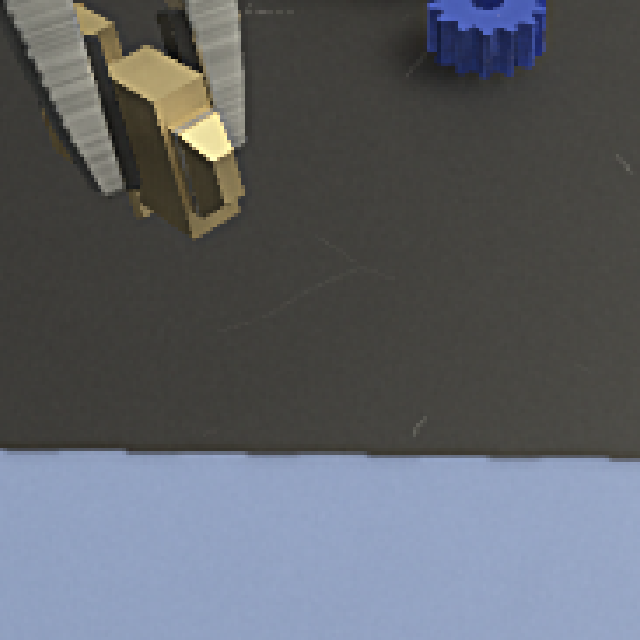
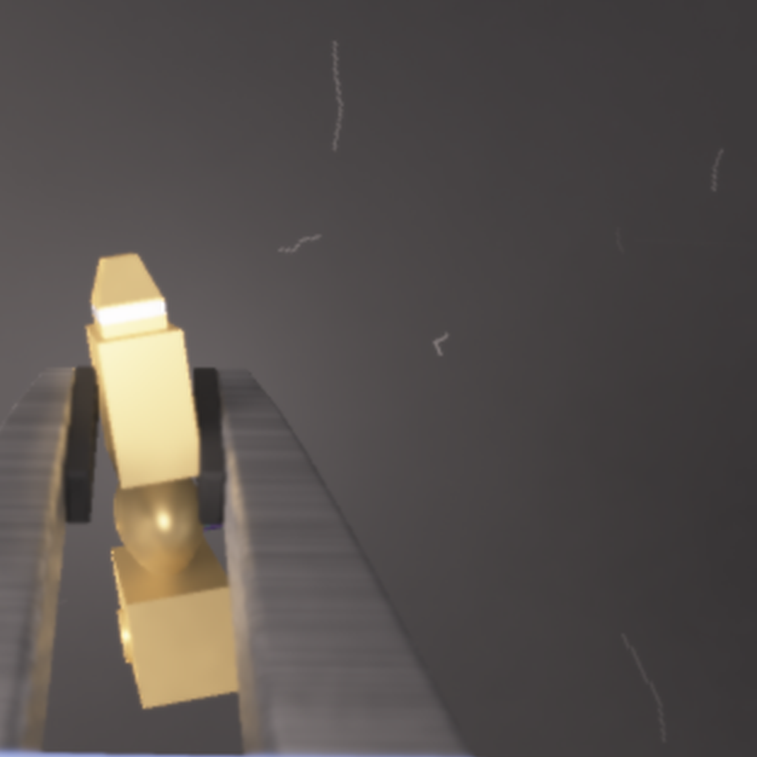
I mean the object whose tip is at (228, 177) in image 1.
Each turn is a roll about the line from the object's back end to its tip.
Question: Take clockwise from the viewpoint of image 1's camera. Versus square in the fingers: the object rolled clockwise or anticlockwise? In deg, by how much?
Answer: anticlockwise, 6°
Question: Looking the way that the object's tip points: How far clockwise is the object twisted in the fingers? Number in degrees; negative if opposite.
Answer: 6
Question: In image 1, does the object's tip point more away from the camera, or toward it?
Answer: toward
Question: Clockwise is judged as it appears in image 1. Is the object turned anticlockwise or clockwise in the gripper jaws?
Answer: anticlockwise
